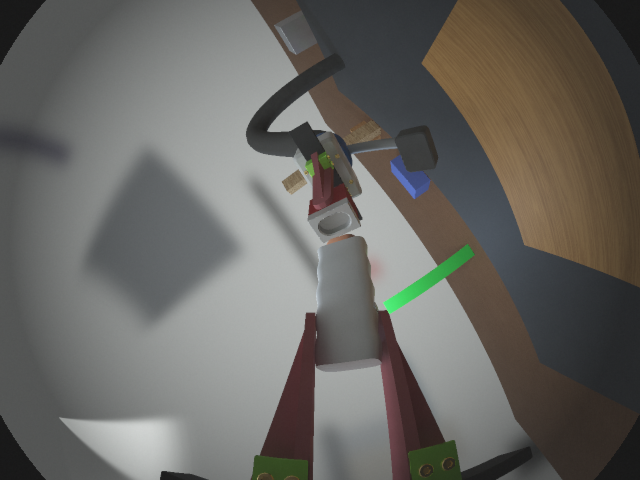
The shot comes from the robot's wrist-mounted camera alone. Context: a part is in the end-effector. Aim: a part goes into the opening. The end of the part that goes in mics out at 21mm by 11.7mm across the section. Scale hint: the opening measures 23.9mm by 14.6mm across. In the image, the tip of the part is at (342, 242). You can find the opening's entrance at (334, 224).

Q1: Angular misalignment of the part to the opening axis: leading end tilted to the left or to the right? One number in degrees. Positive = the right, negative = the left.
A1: 1.3

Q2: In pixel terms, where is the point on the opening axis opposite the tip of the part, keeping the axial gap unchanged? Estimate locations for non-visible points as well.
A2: (336, 242)

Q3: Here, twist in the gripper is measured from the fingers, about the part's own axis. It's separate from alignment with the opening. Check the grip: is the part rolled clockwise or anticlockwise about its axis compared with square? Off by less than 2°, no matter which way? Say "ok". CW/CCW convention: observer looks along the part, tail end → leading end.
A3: Anticlockwise

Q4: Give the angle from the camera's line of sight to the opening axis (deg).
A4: 32.6°

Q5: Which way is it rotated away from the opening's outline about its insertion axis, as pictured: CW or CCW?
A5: CW

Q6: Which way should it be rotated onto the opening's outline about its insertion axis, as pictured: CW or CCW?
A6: CCW

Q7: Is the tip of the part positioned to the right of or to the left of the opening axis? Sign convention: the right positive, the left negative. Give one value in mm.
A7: 3.9

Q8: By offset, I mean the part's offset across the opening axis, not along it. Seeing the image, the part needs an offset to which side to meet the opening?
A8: The left

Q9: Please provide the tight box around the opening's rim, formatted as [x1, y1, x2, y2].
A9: [319, 212, 350, 234]

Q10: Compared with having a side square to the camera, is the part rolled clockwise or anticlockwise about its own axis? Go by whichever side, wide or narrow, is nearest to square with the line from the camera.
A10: Anticlockwise

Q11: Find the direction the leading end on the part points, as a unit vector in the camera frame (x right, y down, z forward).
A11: [0.02, -0.68, 0.73]

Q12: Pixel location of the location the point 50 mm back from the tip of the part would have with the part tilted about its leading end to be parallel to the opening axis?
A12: (348, 303)

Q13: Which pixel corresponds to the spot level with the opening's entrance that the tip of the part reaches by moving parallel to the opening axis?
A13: (340, 224)

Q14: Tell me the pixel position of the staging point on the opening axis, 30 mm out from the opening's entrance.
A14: (336, 250)

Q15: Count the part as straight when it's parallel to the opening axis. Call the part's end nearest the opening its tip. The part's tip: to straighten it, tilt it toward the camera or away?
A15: Away, by 6.5°.

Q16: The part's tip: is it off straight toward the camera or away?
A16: Toward, by 6.5°.

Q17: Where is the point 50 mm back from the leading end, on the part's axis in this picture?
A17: (346, 310)

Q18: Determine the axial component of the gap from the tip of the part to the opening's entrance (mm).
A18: 21.7 mm
